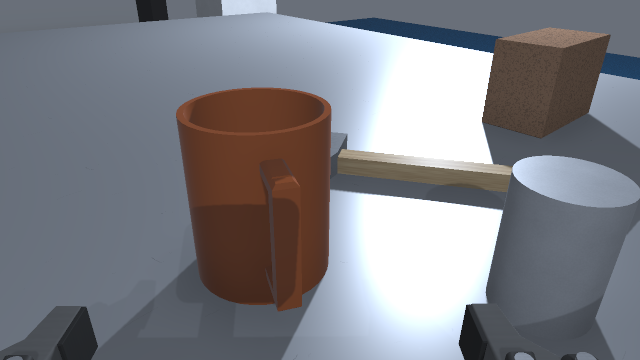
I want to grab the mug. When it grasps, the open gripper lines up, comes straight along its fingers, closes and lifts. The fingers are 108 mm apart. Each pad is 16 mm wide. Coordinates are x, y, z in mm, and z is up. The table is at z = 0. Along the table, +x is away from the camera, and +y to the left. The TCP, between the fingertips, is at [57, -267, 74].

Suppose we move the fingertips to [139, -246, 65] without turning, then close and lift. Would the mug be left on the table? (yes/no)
no
